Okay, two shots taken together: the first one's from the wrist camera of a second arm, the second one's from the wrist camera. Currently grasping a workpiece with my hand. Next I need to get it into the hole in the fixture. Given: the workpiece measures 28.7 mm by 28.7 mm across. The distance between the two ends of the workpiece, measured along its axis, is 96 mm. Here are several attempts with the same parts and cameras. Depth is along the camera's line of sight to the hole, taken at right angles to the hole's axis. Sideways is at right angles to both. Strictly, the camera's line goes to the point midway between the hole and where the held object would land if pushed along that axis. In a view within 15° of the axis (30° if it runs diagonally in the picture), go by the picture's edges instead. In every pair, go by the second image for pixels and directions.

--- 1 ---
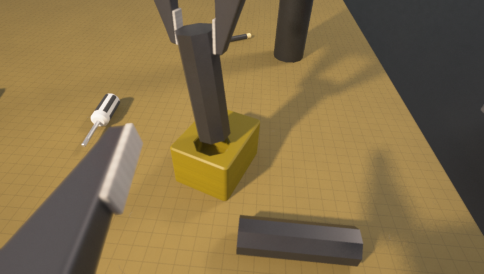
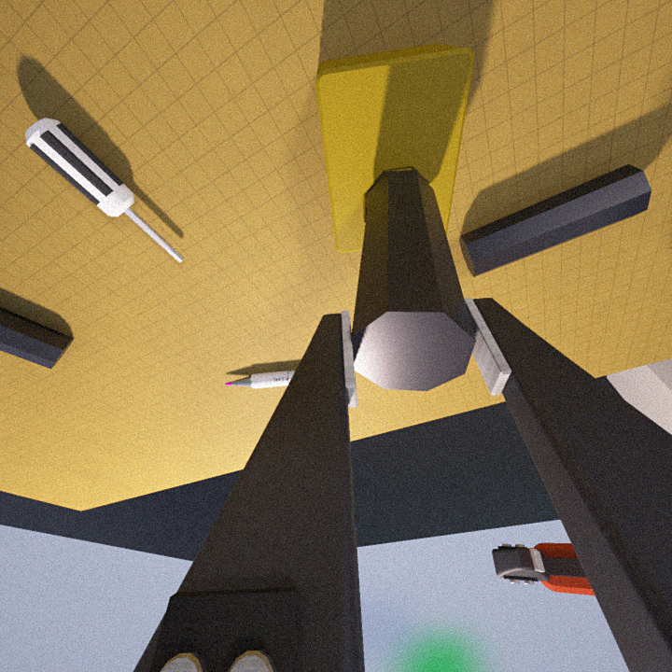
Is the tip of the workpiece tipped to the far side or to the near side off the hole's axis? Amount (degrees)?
4° to the far side
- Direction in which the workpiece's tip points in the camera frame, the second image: [0.12, -0.70, 0.70]

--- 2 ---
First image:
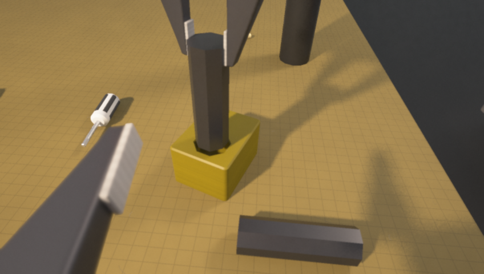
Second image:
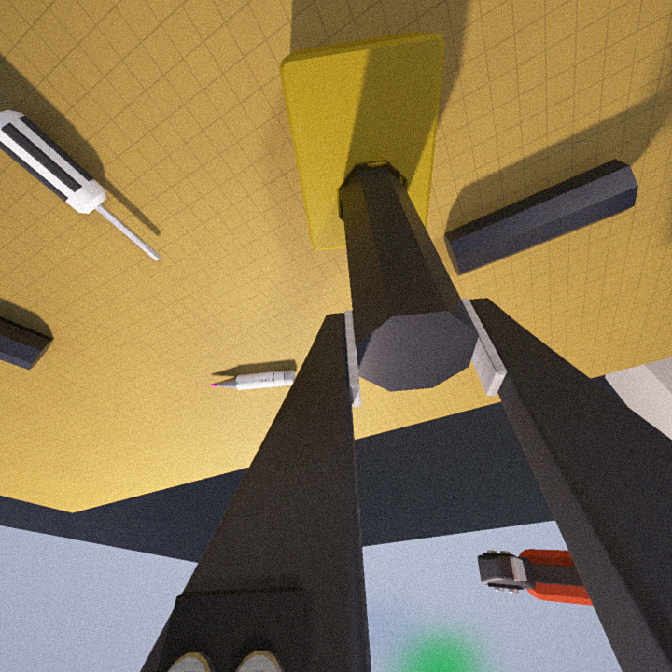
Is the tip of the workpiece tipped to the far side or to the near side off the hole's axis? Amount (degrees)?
0°
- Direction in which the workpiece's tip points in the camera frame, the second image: [-0.02, -0.71, 0.70]

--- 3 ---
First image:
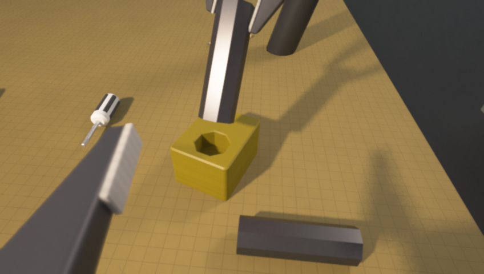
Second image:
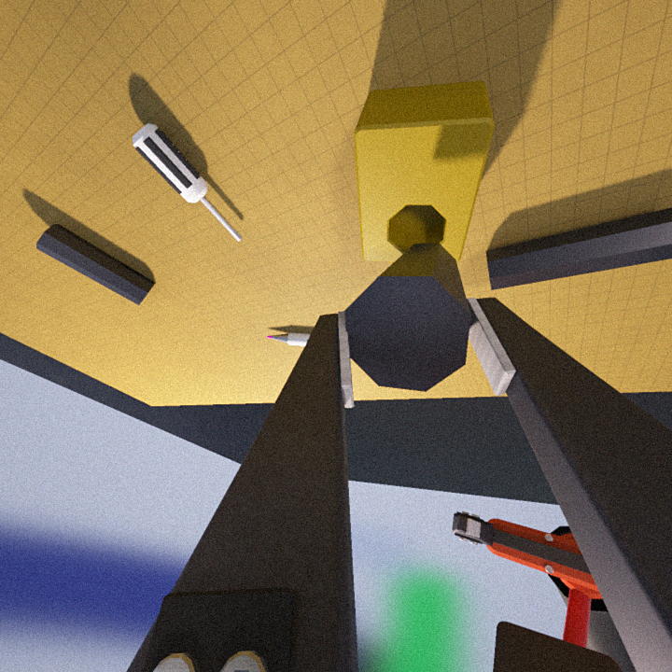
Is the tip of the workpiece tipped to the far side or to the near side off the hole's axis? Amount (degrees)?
33° to the far side
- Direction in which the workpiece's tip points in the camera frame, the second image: [0.31, -0.35, 0.88]

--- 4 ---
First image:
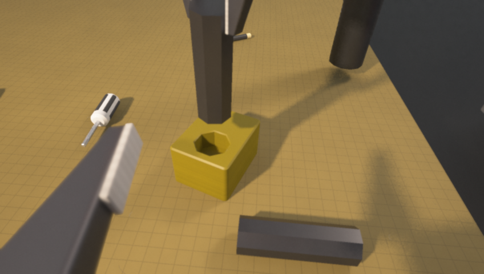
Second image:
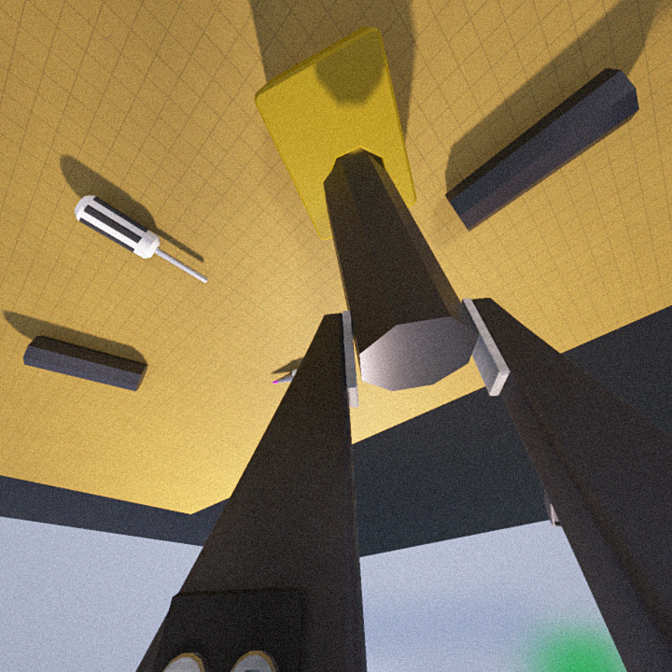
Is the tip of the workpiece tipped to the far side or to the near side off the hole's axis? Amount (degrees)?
5° to the near side
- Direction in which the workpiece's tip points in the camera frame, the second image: [-0.12, -0.75, 0.65]

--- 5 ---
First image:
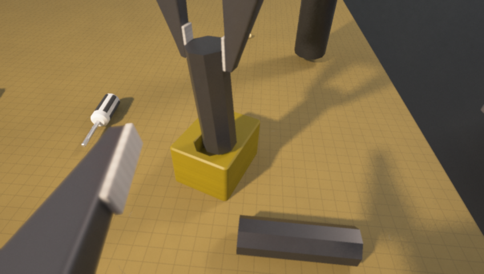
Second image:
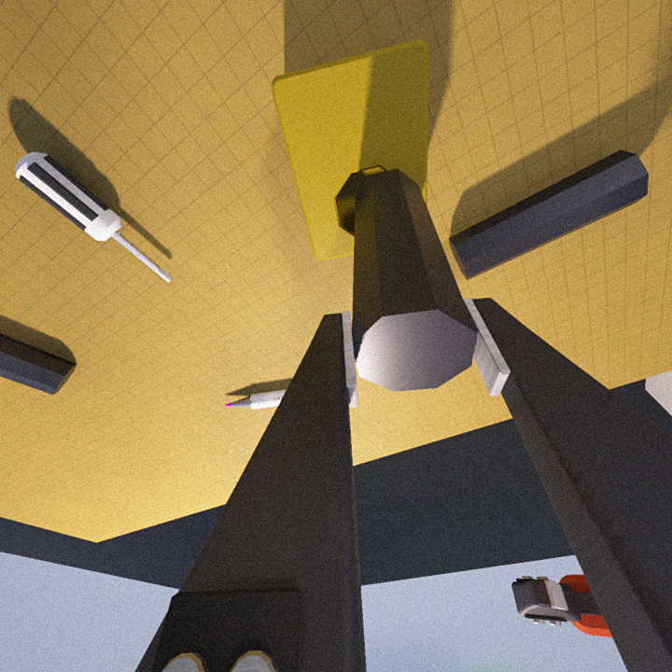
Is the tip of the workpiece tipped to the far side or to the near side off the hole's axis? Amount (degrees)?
2° to the near side
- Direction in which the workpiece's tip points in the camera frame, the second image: [0.05, -0.70, 0.71]
